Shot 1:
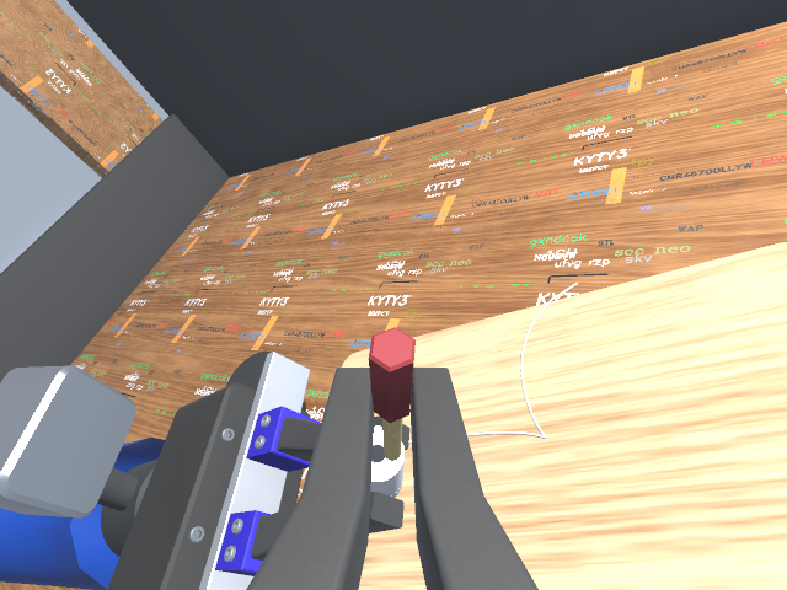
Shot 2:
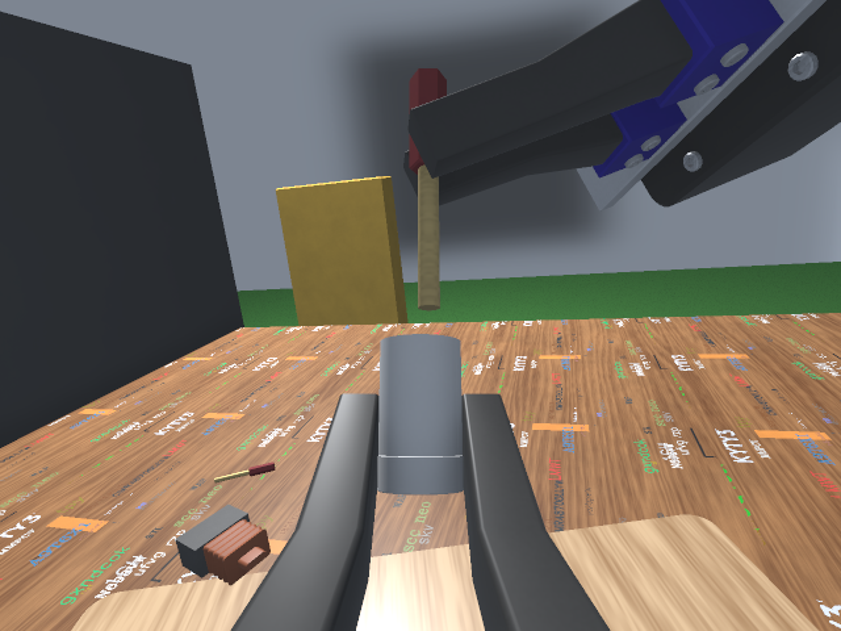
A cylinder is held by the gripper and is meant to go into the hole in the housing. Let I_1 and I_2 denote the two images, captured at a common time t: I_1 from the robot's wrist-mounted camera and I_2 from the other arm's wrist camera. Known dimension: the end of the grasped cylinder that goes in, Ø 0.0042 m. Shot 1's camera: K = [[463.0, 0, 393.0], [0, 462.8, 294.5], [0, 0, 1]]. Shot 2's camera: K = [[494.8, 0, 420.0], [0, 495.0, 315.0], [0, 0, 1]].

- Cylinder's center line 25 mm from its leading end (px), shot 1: (392,412)
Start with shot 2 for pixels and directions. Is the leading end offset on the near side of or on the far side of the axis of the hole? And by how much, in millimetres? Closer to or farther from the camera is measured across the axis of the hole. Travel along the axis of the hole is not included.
4.2 mm to the far side
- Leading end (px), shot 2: (429,307)
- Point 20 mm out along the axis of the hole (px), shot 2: (420,238)
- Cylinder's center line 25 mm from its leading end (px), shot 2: (428,189)
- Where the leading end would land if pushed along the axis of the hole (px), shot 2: (429,346)
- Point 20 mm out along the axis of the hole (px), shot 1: (374,425)
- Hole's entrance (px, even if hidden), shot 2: (420,342)
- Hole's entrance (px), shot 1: (377,453)
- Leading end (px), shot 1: (392,451)
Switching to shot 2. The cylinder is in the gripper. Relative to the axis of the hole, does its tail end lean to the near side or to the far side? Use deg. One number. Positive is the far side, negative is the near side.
0
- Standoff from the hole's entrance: 7.5 mm
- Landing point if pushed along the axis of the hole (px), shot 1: (392,461)
